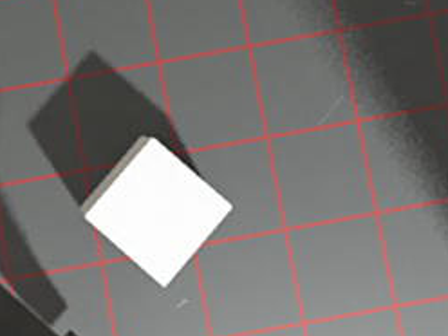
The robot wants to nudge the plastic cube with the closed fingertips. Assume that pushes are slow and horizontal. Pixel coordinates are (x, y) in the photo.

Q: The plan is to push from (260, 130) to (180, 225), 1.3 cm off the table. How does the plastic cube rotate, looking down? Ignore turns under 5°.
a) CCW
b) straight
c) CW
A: c
